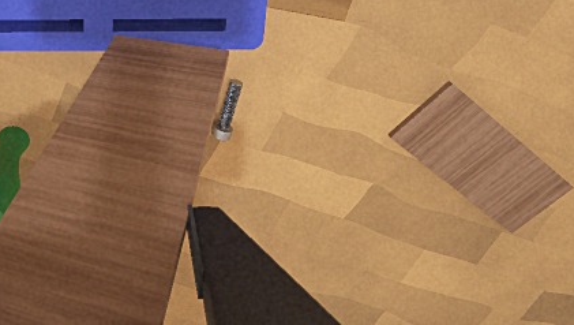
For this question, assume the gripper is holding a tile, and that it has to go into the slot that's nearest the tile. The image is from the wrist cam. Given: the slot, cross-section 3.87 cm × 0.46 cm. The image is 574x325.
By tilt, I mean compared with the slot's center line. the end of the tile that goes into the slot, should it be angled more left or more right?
left

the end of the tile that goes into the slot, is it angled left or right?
right

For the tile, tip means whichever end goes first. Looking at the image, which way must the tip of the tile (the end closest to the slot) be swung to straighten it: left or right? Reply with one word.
left

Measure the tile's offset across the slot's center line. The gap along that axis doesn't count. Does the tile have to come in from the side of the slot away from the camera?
Yes

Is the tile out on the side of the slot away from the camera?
Yes

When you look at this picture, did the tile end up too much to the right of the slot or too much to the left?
left

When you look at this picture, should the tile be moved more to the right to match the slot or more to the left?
right

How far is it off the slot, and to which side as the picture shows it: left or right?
1.2 mm to the left

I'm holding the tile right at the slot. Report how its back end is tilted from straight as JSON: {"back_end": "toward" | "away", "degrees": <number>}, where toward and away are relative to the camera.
{"back_end": "away", "degrees": 5}

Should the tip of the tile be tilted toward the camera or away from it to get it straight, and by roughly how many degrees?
Away from the camera, 5°

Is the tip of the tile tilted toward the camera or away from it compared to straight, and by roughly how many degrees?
Toward the camera, 5°
